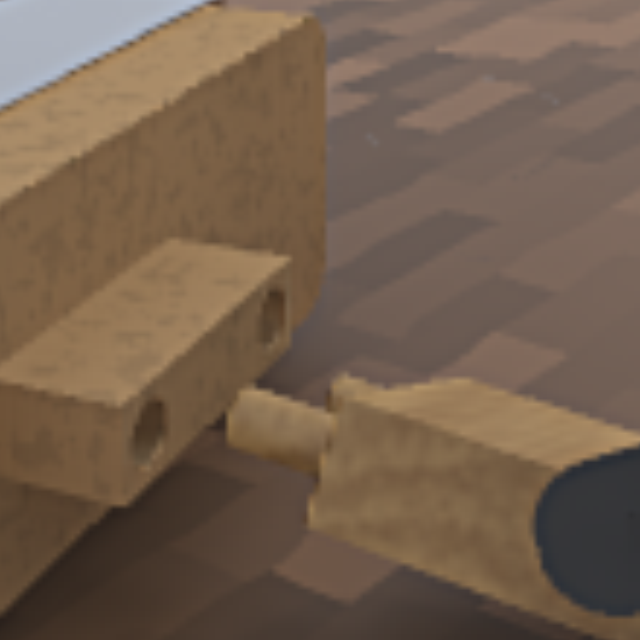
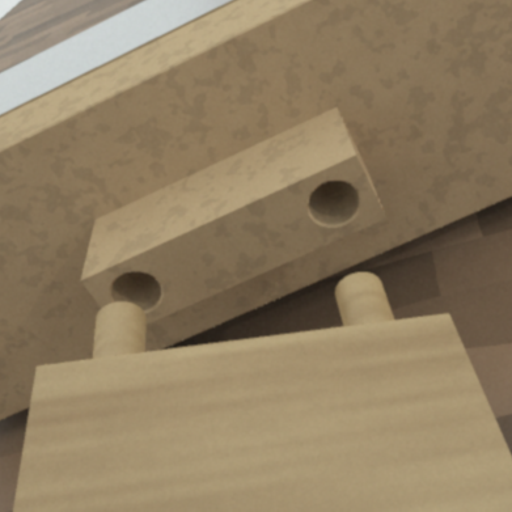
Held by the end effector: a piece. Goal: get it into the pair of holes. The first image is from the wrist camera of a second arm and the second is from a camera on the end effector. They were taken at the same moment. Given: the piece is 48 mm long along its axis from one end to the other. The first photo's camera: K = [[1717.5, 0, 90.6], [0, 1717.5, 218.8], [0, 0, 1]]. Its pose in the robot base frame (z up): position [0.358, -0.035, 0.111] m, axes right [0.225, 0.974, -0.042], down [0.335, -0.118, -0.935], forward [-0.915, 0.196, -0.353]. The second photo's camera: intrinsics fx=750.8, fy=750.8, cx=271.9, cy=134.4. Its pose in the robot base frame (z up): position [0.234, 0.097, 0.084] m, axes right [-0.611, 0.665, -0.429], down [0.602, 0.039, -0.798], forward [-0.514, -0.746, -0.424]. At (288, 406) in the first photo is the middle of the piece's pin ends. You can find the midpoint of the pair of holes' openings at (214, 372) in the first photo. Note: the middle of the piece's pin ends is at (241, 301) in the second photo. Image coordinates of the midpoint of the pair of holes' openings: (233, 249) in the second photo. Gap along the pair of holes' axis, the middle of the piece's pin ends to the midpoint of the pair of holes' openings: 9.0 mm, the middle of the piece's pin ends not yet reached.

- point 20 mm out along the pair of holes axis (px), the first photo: (386, 406)
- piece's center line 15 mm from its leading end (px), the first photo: (418, 451)
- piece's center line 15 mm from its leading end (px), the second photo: (253, 394)
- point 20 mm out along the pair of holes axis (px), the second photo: (239, 345)
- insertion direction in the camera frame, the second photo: [-0.08, -0.43, 0.90]
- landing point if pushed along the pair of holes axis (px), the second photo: (238, 261)
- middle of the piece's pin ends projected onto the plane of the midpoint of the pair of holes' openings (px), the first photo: (213, 391)
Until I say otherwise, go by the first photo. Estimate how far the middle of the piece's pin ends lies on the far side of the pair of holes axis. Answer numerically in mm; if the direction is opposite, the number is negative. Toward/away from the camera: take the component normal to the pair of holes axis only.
1
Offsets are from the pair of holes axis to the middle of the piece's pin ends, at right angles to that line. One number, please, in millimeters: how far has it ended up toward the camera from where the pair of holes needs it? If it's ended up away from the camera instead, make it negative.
-1 mm
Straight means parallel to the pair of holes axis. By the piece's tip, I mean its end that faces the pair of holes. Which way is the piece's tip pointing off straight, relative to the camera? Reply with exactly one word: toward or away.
toward
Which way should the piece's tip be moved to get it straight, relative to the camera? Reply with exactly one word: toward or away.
away
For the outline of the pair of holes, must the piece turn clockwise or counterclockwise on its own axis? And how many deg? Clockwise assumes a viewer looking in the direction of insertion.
22 degrees counterclockwise
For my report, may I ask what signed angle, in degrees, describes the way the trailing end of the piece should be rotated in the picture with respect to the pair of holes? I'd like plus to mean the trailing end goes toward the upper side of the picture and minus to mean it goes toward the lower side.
+7°
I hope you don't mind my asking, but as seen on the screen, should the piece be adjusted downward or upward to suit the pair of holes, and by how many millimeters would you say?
Upward, 2 mm
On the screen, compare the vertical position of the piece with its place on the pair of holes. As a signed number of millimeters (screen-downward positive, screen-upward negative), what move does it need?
-2 mm
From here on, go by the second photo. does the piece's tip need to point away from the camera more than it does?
yes
